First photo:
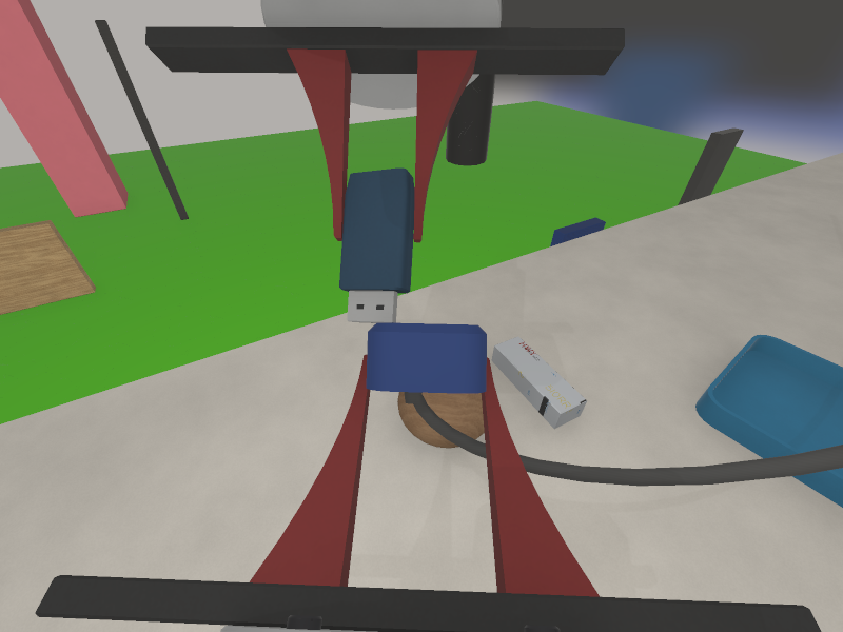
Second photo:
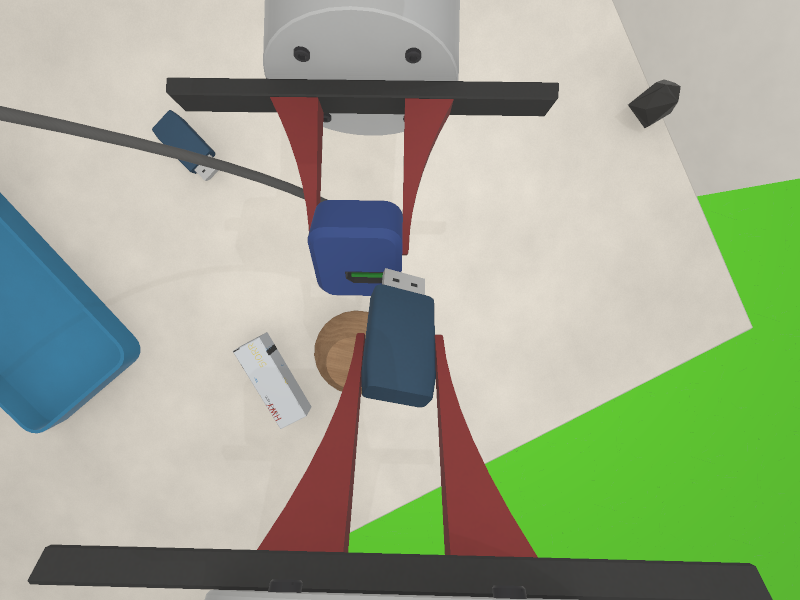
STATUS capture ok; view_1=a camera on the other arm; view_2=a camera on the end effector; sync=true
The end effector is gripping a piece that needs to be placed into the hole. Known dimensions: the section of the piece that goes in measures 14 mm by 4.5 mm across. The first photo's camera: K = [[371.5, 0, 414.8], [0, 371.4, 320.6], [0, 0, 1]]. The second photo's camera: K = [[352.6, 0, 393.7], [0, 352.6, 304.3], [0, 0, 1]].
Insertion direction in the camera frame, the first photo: [-0.02, 1.00, -0.03]
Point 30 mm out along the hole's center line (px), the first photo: (417, 220)
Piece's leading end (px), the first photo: (372, 322)
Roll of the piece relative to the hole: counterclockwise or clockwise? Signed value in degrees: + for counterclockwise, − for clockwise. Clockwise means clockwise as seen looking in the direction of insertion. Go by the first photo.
-18.3
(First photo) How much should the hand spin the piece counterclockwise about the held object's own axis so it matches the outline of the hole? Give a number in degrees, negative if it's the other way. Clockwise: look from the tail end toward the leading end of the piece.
18.3
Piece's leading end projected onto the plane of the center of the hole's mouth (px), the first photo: (372, 324)
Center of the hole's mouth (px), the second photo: (367, 277)
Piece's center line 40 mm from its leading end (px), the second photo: (397, 388)
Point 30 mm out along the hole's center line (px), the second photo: (360, 354)
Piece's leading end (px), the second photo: (403, 277)
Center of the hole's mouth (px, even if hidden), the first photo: (414, 325)
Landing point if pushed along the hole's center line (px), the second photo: (403, 276)
